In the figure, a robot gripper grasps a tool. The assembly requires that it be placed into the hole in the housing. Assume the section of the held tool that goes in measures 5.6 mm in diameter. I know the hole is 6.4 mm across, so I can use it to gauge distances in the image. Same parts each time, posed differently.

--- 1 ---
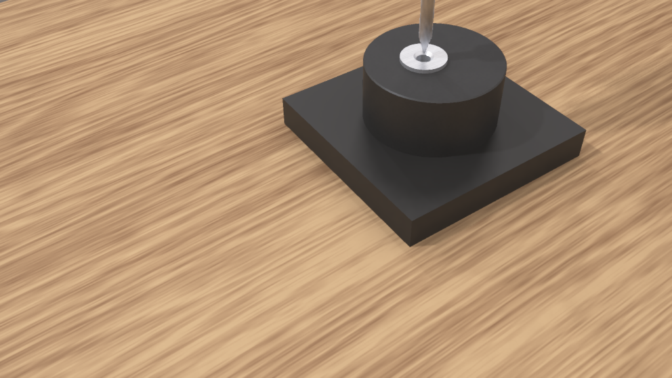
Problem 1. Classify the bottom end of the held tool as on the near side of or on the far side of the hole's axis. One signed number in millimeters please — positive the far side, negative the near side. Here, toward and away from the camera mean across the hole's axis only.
0.0

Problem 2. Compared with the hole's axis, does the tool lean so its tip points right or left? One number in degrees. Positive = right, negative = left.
0.0
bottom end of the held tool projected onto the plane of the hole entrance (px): (423, 56)
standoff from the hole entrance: 1.7 mm

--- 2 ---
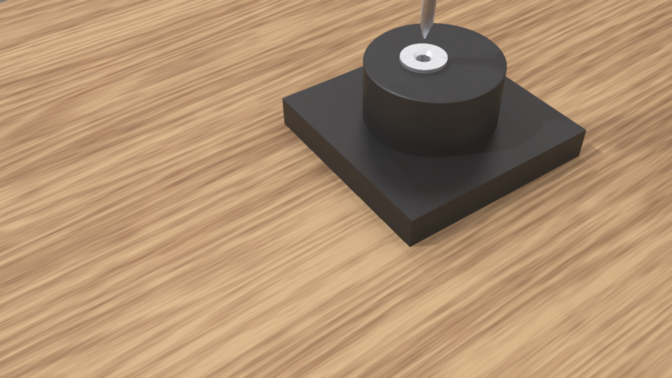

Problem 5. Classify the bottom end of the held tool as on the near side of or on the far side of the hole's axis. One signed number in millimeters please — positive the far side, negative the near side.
-2.5

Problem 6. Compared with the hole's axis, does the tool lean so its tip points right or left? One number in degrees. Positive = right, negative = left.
-3.0
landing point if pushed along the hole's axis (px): (422, 59)
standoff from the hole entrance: 10.5 mm

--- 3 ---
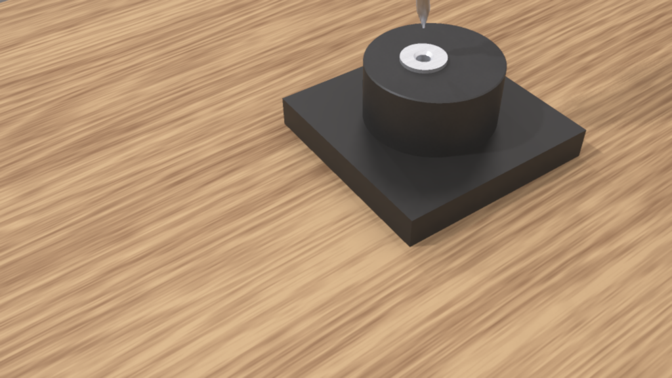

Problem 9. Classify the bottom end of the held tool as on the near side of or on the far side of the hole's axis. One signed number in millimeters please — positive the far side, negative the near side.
2.8

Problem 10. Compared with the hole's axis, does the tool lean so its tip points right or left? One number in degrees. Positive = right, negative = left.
5.2
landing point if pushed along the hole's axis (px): (421, 52)
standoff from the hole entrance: 12.3 mm

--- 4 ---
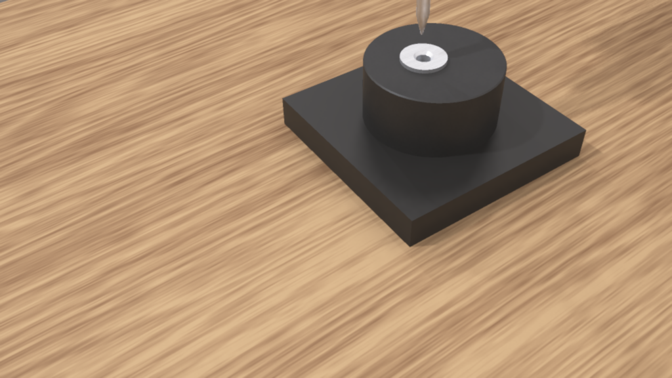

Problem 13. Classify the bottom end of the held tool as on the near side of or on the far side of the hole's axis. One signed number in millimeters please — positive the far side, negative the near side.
-0.5

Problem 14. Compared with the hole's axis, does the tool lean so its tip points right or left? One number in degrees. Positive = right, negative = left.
1.2
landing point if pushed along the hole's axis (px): (420, 56)
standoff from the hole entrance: 11.0 mm

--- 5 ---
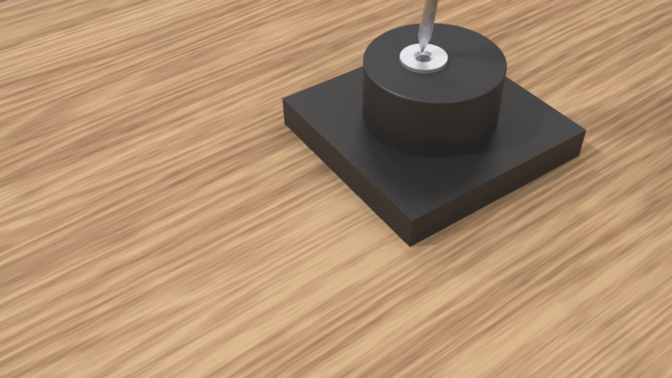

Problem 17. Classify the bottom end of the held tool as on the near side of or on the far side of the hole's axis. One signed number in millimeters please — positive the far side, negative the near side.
2.8

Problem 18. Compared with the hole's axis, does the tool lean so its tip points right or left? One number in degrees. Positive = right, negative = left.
-5.3
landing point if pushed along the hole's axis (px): (421, 52)
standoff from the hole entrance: 0.2 mm

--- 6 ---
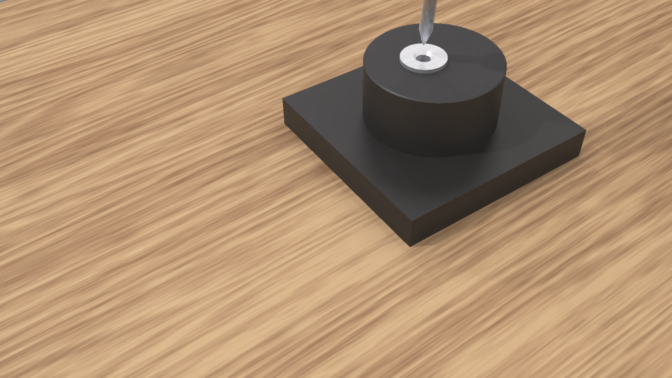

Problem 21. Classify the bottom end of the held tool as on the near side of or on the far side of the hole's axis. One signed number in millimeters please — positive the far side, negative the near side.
1.3

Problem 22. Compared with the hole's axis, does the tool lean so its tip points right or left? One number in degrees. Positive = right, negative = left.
-3.0
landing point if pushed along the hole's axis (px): (422, 54)
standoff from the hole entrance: 5.1 mm

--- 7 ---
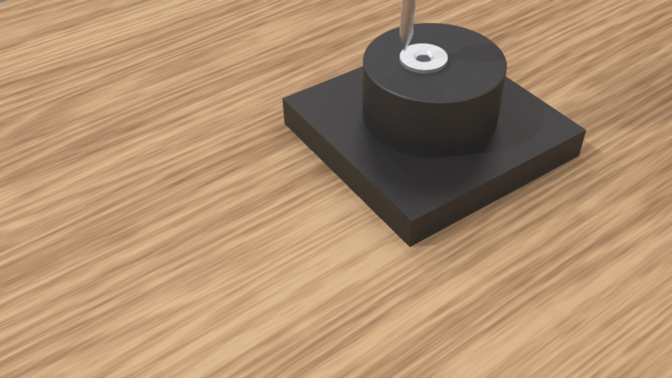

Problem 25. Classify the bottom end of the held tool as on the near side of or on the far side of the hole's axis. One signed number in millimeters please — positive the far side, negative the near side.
-2.4

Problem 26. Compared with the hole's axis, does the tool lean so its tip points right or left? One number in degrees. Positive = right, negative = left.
-1.0
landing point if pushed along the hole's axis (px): (404, 58)
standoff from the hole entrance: 3.8 mm

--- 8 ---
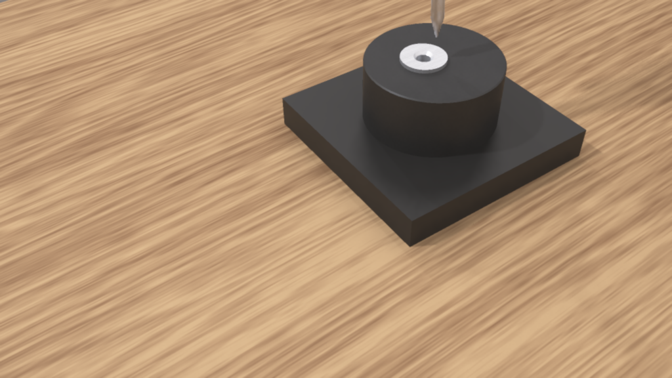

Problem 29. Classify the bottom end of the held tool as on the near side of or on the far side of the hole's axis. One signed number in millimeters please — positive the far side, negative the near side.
1.9

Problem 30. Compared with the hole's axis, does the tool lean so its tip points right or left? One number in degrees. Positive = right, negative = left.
2.3
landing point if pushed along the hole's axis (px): (434, 54)
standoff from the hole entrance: 8.6 mm
